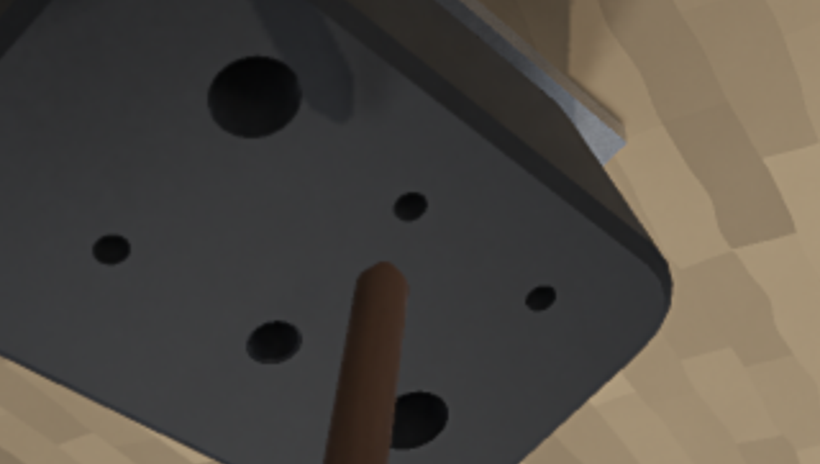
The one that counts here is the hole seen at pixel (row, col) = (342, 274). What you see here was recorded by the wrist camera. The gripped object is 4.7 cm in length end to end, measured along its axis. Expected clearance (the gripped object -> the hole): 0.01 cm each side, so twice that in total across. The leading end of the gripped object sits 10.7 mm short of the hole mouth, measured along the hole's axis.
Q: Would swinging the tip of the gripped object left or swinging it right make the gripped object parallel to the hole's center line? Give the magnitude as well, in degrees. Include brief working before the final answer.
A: Tip at x=384, y=269
20 mm back along its center line: x=364, y=406
If it were straight, that would be at x=437, y=409
The difference has a component of 69.6 px left
At about 12.03 px/mm, that's 69.6 / 12.03 = 5.8 mm
Its back end leans asin(5.8 / 20) = 17° that way, so its tip points right
Answer: left, 17°
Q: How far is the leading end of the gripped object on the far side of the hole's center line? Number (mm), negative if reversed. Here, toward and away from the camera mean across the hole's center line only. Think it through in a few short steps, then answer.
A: Tip at x=384, y=269, hole at x=274, y=342
Gap along the axis ≈ 10.7 mm
Pushed straight in, it lands at x=361, y=208
Its miss has a component of 101.7 px to the near side
Scale that way ≈ 7.49 px/mm
Offset = 101.7 / 7.49 = 13.6 mm
Answer: -13.6
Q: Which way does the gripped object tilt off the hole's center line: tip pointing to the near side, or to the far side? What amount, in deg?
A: far side, 6°
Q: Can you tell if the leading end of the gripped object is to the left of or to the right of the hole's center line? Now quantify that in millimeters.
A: right, 12.8 mm
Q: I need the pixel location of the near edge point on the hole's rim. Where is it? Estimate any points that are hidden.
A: x=268, y=324
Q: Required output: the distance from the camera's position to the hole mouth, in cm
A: 14.4 cm
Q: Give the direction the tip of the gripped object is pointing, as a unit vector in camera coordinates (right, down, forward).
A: [0.02, -0.50, 0.87]
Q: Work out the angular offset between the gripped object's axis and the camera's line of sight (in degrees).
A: 35°
